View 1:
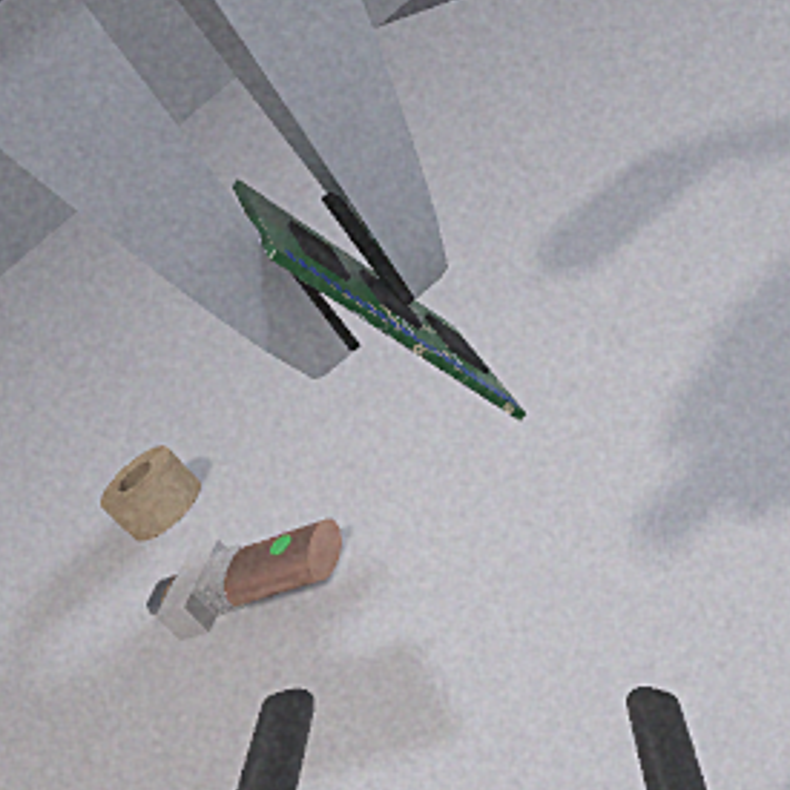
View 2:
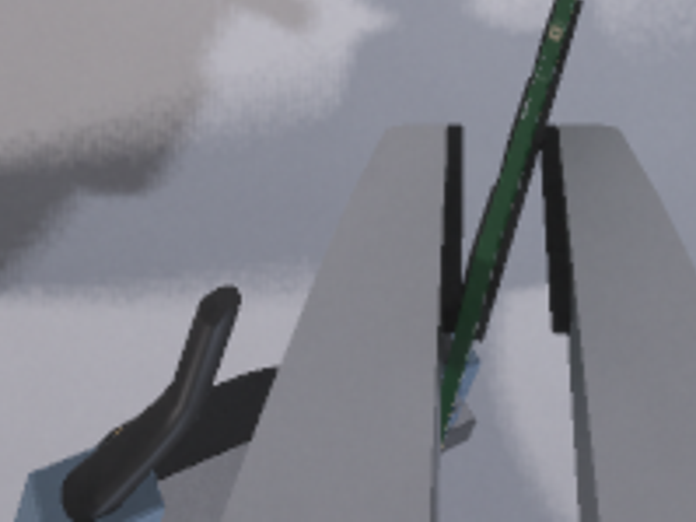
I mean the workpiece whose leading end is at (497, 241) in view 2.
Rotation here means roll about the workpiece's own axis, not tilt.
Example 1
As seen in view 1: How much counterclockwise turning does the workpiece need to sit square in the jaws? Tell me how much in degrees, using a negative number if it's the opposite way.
-18

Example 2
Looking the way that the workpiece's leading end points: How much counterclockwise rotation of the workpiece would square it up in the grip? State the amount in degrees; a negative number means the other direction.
18

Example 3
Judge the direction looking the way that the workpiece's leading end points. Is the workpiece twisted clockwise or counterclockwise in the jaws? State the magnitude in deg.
18 degrees clockwise

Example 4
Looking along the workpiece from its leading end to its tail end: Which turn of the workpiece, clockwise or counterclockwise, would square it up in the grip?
clockwise
